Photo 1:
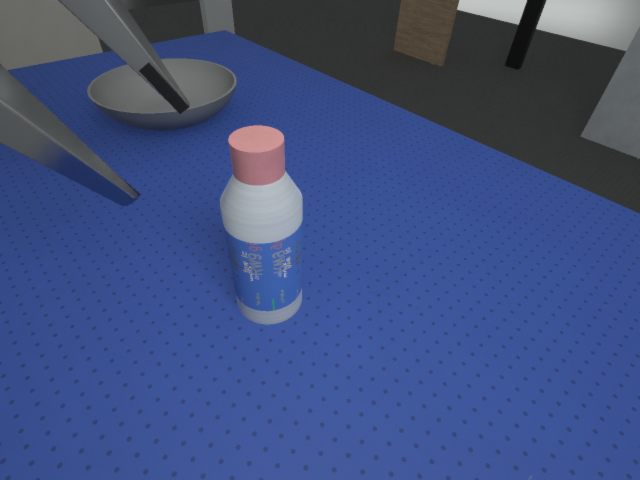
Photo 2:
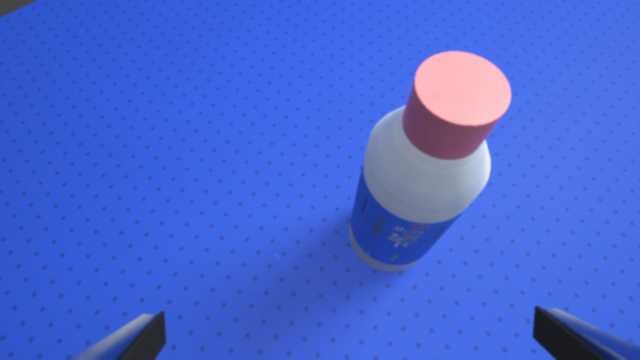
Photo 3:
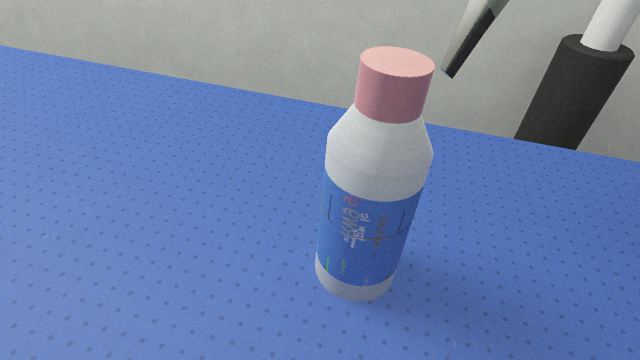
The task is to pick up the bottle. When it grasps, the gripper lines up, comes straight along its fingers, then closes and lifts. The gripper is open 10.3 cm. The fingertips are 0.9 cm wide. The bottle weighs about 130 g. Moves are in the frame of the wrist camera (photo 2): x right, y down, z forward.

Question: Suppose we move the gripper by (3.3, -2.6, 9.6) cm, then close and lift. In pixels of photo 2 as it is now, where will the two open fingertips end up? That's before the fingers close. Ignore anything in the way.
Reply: (300, 207) and (493, 205)

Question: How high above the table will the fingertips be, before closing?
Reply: 2.9 cm

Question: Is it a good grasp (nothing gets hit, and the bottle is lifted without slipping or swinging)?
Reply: Yes.

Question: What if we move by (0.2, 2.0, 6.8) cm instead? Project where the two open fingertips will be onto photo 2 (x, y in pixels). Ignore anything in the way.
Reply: (229, 313) and (454, 310)

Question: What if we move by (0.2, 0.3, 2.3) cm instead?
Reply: (197, 310) and (500, 306)

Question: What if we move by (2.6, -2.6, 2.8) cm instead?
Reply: (272, 221) and (562, 218)

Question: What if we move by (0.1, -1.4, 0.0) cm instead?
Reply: (170, 278) and (538, 273)

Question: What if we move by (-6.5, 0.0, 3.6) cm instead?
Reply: (31, 289) and (308, 286)
